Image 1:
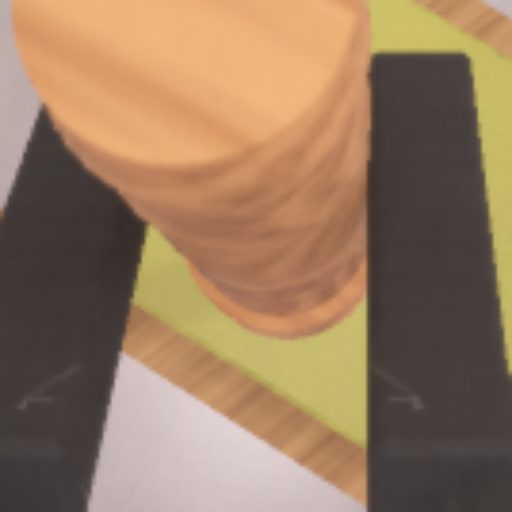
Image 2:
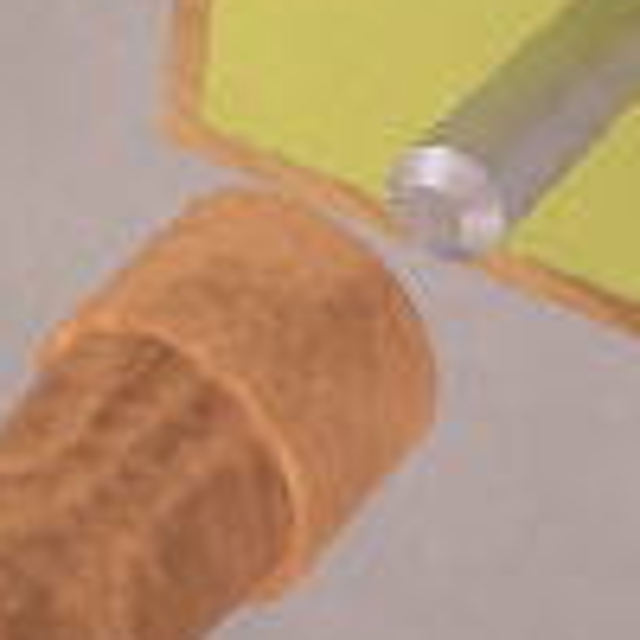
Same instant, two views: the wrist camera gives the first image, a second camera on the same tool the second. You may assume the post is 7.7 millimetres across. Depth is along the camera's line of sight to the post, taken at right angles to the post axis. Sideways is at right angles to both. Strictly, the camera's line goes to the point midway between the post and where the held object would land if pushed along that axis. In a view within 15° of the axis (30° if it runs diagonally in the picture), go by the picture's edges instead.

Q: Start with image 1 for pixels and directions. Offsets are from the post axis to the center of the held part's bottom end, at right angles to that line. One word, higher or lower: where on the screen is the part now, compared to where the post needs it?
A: higher
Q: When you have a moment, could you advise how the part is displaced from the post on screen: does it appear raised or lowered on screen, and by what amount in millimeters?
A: Raised, 2 mm
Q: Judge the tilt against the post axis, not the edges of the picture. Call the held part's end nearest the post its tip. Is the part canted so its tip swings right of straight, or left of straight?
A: Right
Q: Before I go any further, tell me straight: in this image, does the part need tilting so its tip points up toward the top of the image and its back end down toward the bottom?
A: Yes
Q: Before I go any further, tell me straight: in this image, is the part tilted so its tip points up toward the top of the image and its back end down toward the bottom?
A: No
